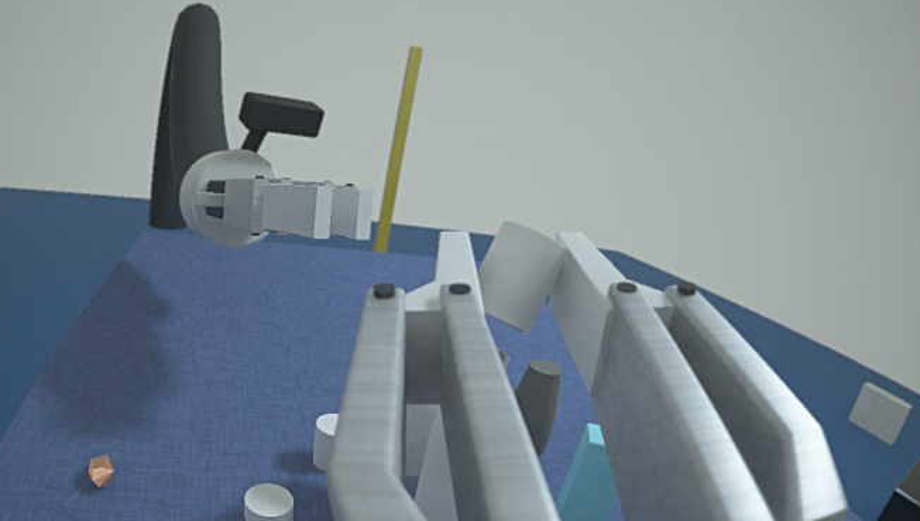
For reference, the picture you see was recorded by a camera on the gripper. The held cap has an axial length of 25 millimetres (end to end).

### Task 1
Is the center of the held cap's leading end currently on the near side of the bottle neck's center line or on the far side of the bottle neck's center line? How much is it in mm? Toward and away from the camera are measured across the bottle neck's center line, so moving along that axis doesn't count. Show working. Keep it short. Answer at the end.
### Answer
Bottom at (495, 318), bottle neck at (483, 352)
Gap along the axis ≈ 10.9 mm
Pushed straight on, it lands at (486, 354)
Its miss has a component of 0.9 px to the near side
Scale that way ≈ 1.37 px/mm
Offset = 0.9 / 1.37 = 0.7 mm
Answer: Near side, 0.7 mm

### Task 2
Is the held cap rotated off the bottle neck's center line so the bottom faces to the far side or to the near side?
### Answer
Near side

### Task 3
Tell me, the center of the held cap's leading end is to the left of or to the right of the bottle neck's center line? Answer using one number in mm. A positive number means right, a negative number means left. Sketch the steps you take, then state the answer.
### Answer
Bottom at (495, 318), bottle neck at (483, 352)
Gap along the axis ≈ 10.9 mm
Pushed straight on, it lands at (486, 354)
Its miss has a component of 3.6 px right
Scale that way ≈ 3.55 px/mm
Offset = 3.6 / 3.55 = 1.0 mm
Answer: 1.0
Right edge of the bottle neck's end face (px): (509, 358)
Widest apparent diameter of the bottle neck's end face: 54 px
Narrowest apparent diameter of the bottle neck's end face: 21 px
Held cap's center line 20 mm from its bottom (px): (527, 253)
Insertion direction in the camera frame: [-0.18, 0.95, 0.24]
